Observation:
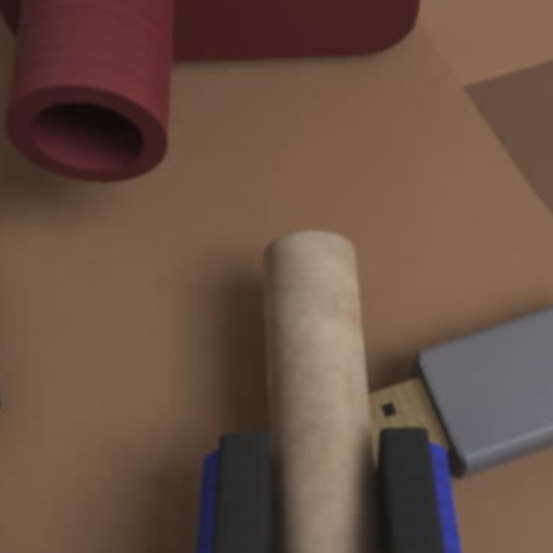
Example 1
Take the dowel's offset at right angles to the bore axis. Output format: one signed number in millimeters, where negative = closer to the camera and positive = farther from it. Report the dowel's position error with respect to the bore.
9.9
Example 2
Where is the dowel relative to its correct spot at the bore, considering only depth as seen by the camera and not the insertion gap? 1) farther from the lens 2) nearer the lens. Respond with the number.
1
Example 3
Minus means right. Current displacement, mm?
-31.3 mm
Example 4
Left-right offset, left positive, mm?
-31.3 mm
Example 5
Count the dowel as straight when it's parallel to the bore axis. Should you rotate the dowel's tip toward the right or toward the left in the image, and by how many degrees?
Toward the right, 1.7°
